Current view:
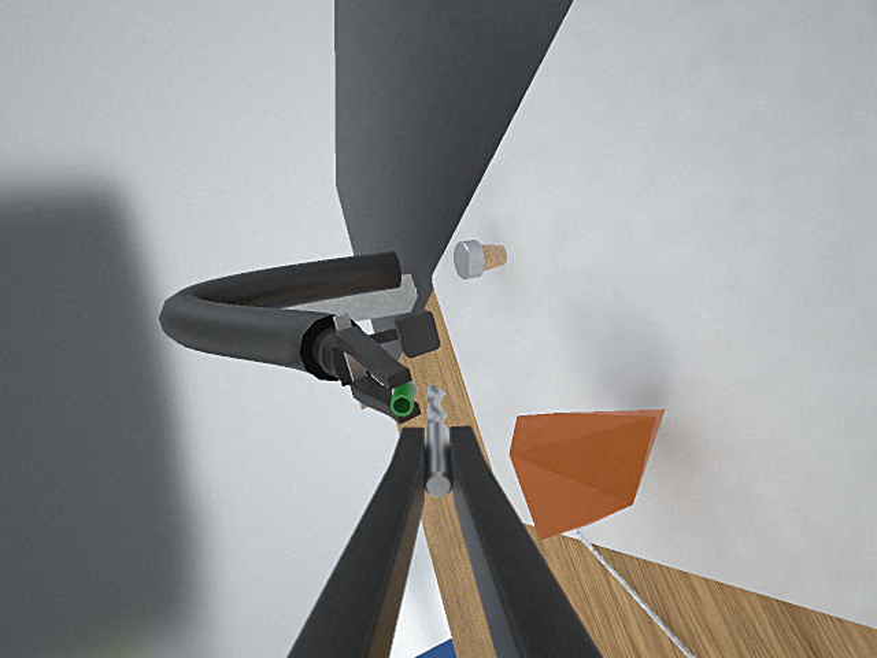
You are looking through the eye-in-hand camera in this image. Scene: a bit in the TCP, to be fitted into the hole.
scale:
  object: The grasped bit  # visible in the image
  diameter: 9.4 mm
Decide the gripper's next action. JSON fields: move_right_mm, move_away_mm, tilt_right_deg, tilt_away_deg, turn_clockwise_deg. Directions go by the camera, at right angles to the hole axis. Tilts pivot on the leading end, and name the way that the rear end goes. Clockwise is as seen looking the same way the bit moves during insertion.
{"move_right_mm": -18.8, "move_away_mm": 21.1, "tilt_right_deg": 1, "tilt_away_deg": 1, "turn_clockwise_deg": 0}

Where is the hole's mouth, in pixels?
x=401, y=405

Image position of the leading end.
x=436, y=390

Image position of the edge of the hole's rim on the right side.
x=410, y=406

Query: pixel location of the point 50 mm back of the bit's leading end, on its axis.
x=437, y=441

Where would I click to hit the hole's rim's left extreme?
x=393, y=405

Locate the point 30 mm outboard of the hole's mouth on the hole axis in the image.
x=397, y=431

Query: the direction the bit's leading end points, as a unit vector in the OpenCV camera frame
[0.01, -0.19, 0.98]

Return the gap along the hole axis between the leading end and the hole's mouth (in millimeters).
23.2 mm

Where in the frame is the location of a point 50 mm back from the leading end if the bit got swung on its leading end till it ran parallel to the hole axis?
x=439, y=443

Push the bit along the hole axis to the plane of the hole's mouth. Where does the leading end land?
x=435, y=374

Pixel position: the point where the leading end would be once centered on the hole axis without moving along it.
x=398, y=425
